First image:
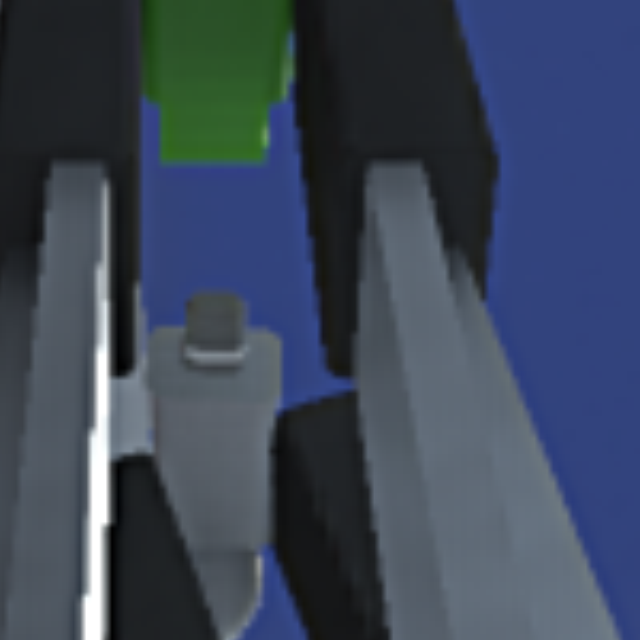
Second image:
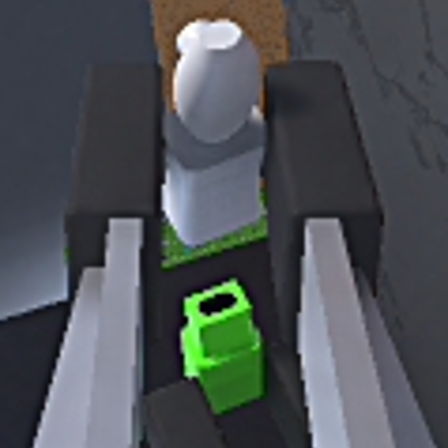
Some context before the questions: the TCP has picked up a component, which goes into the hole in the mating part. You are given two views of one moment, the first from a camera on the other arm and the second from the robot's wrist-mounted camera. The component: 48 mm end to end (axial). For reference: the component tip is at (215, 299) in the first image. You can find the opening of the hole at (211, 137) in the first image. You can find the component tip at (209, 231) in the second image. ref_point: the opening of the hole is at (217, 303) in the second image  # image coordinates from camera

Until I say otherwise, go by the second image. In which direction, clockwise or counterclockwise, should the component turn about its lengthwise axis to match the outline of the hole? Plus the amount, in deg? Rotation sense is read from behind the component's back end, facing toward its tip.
Hard to tell from this view: somewhere between 24 degrees clockwise and 4 degrees counterclockwise. I'd look again from closer, or from another side.
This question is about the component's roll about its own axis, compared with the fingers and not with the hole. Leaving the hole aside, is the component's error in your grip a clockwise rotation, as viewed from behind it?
No
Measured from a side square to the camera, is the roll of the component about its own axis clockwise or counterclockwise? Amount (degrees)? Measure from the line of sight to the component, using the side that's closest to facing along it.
Hard to tell from this view: somewhere between 22 degrees counterclockwise and 53 degrees counterclockwise. I'd look again from closer, or from another side.
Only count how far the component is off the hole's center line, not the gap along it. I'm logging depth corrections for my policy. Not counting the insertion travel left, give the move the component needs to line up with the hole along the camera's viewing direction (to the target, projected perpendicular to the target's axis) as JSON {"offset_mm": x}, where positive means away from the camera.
{"offset_mm": 2.5}
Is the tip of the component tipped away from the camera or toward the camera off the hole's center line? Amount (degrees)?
13 degrees away
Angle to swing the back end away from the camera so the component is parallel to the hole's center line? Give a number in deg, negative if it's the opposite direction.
13
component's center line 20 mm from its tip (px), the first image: (211, 452)
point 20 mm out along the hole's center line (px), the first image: (207, 273)
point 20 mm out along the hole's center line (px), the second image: (208, 223)
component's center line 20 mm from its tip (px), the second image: (213, 161)
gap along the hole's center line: 20.9 mm
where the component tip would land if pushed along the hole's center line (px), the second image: (219, 315)
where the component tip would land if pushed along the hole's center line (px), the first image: (220, 158)
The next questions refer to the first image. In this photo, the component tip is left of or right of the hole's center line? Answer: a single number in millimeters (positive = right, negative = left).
0.8
